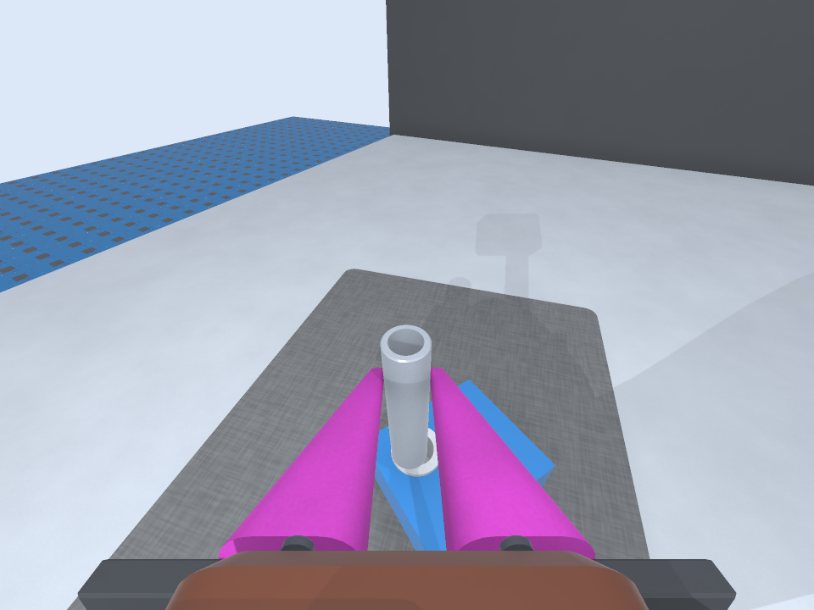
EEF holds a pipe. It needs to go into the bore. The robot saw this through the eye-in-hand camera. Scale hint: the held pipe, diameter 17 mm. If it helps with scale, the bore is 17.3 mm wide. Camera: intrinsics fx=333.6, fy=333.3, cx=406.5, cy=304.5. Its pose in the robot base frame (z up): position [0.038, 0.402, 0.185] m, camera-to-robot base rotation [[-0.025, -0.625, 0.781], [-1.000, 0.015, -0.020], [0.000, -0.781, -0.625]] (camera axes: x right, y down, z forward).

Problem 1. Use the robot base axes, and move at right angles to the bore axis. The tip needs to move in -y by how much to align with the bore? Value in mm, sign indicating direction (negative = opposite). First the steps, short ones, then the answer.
Move right ≈ 3.6 mm, along [-0.06, -1.00, 0.00]
Move away from the camera ≈ 5.2 mm, along [1.00, -0.06, 0.00]
y: 3.6 × -1.0 + 5.2 × -0.06 = -3.9 mm
Answer: 3.9
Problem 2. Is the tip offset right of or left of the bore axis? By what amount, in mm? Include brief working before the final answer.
Tip at (409,451), bore at (416,448)
Gap along the axis ≈ 6.8 mm
Pushed straight in, it lands at (409,458)
Its miss has a component of 7.2 px left
Scale that way ≈ 2.02 px/mm
Offset = 7.2 / 2.02 = 3.6 mm
Answer: Left, 3.6 mm
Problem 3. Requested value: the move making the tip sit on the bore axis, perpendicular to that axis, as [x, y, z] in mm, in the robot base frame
[5.0, -3.9, 0.0]
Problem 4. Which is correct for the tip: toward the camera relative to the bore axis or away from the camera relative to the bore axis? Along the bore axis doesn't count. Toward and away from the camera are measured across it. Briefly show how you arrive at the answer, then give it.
Tip at (409,451), bore at (416,448)
Gap along the axis ≈ 6.8 mm
Pushed straight in, it lands at (409,458)
Its miss has a component of 10.1 px toward the camera
Scale that way ≈ 1.96 px/mm
Offset = 10.1 / 1.96 = 5.2 mm
Answer: Toward
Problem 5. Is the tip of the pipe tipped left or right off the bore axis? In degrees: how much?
Right, 1 deg
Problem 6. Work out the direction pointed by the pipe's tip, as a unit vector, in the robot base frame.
[0.03, -0.02, -1.00]
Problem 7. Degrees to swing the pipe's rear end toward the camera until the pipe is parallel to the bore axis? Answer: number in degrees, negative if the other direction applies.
-2
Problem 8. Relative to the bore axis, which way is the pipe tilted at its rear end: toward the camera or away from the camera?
Toward
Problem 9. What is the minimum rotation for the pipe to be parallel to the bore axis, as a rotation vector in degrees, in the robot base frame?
[1, 2, 0]
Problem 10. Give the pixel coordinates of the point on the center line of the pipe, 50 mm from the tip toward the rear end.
(407,388)
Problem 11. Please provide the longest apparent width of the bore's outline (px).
34 px
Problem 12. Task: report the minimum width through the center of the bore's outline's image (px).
33 px
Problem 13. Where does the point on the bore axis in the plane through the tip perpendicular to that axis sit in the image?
(416,441)
